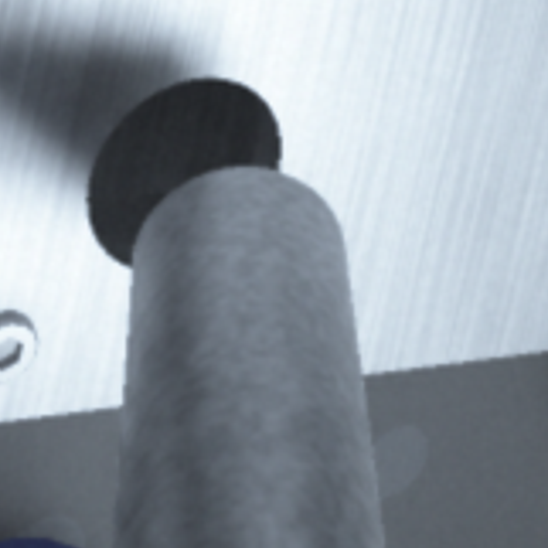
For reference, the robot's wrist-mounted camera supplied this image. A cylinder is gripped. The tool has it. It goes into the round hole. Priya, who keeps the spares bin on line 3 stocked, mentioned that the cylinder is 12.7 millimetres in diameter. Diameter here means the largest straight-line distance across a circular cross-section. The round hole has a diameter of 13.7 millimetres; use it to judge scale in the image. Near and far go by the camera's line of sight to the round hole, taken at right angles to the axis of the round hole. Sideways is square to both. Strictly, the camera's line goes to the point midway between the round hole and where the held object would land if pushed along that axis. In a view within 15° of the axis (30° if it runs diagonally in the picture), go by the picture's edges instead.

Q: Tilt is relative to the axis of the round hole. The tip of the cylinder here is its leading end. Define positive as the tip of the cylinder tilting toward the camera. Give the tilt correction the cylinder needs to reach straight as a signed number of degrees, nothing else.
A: 11
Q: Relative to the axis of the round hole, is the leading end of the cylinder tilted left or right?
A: Right
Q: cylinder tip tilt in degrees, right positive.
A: 19
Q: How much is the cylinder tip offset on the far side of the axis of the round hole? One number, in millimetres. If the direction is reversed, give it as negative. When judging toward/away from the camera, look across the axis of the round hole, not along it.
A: -1
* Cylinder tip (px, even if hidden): (239, 249)
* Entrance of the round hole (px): (187, 175)
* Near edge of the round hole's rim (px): (136, 105)
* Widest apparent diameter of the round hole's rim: 222 px
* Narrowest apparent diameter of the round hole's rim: 166 px
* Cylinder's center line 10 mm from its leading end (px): (242, 364)
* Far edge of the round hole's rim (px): (235, 242)
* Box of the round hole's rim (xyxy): [86, 77, 281, 273]
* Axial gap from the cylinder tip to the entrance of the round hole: 10 mm
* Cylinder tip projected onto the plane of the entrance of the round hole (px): (181, 169)
